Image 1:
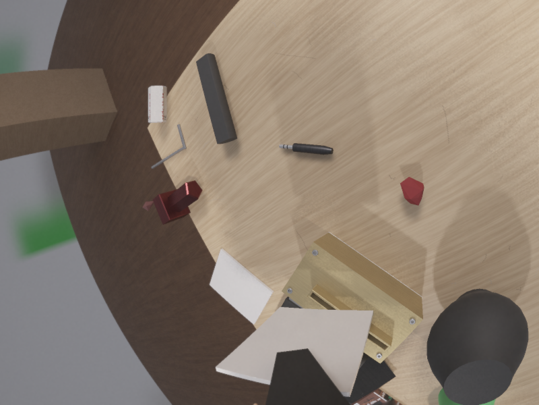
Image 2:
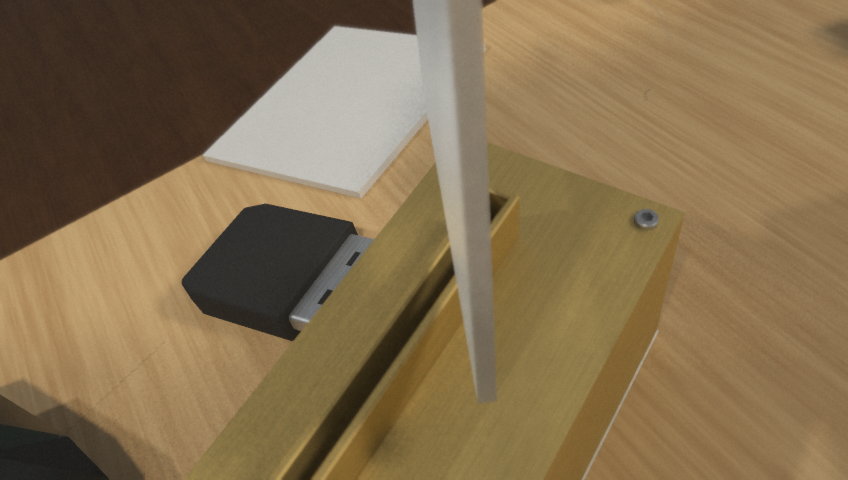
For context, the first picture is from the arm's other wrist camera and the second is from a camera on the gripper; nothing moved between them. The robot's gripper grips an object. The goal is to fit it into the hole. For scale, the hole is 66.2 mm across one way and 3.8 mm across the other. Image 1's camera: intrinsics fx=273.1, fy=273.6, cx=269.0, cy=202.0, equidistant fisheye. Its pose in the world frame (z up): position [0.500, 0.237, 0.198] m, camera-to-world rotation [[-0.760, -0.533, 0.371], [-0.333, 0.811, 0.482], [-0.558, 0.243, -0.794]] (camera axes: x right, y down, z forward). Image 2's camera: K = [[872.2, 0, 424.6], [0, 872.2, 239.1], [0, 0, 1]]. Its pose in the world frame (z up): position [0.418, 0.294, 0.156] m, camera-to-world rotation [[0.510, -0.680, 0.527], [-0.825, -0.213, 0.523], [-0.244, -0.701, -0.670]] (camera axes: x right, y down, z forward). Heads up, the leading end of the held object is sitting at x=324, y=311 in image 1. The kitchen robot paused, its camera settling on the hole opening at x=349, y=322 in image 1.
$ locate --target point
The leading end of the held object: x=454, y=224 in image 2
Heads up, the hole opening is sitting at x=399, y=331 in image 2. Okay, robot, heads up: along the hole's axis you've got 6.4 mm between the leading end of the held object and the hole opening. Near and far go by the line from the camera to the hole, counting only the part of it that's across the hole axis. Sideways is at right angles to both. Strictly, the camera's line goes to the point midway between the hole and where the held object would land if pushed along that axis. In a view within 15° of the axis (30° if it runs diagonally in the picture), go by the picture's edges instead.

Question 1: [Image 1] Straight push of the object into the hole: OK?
Not yet. Swing the object's back end 2.4° to the left, pivoting on its leading end. Twist it 37.4° clockwise, as seen from its back end. Shift the object 19 mm to the right and 2 mm away from the viewer. Then guide it straight in.

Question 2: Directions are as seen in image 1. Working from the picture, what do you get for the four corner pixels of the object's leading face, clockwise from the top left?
x=280, y=306, x=373, y=310, x=373, y=313, x=280, y=310

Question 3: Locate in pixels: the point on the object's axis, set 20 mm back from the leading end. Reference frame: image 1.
x=315, y=325

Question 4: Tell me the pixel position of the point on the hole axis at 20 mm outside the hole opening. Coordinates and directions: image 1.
x=341, y=337

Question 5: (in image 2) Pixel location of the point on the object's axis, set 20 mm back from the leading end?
x=447, y=137

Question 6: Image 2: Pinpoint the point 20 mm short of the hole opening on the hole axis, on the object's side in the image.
x=387, y=250

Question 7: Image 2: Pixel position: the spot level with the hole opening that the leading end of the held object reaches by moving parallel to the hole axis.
x=456, y=249

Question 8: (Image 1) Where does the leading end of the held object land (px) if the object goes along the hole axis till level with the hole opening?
x=327, y=307

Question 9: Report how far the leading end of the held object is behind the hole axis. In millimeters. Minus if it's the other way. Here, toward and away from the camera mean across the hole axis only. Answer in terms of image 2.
+15

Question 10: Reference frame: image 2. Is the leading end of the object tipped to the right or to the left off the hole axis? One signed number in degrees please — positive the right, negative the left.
+1.1
